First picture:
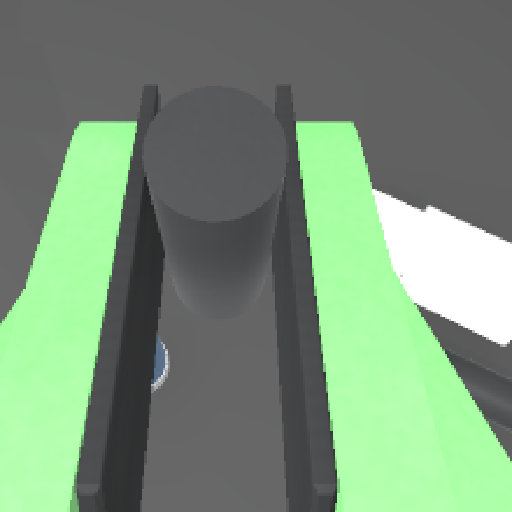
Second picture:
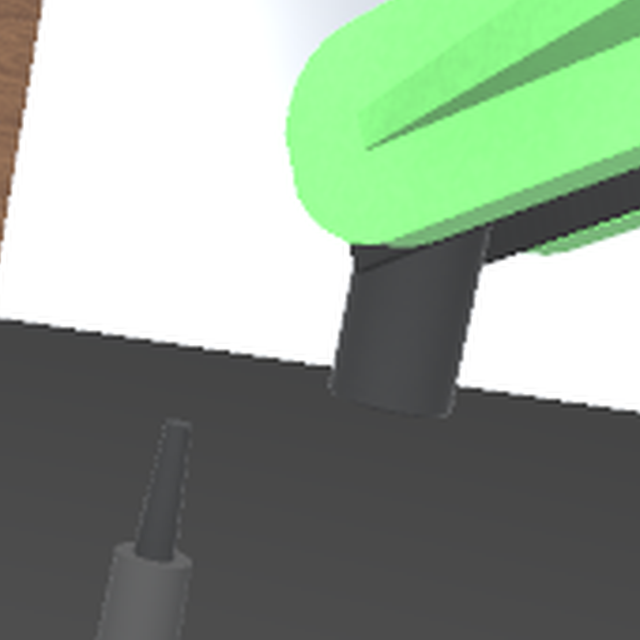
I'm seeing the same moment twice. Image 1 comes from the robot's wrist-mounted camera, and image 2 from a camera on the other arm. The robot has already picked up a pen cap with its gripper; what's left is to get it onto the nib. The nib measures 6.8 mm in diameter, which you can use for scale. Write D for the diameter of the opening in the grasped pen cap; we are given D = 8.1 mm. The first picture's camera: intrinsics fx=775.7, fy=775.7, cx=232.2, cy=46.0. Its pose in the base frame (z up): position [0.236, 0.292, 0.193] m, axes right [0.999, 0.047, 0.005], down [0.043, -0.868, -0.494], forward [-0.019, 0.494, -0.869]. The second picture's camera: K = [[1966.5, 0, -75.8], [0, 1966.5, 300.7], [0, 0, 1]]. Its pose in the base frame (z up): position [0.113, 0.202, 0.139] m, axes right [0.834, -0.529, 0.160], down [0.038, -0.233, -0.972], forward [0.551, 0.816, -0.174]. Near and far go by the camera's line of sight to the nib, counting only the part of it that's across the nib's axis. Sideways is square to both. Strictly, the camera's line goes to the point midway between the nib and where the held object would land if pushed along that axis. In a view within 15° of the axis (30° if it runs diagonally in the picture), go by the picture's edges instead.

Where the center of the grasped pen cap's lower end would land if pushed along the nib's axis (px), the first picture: (219, 278)
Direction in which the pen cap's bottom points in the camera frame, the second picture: [-0.16, 0.97, 0.17]
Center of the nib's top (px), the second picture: (178, 423)
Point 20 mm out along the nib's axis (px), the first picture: (12, 177)
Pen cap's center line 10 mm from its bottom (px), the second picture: (413, 284)
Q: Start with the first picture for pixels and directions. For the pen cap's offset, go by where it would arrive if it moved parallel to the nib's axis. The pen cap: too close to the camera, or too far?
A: Too close
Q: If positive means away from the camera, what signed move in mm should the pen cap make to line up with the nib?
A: +12.0 mm
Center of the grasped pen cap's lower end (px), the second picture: (388, 402)
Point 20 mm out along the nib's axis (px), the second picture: (226, 173)
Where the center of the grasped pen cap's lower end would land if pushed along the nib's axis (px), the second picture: (381, 436)
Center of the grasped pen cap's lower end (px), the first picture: (219, 271)
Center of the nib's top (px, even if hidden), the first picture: (54, 238)
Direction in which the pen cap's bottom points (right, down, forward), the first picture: [-0.01, 0.50, 0.87]
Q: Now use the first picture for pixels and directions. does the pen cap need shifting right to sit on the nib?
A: no
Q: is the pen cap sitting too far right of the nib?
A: yes
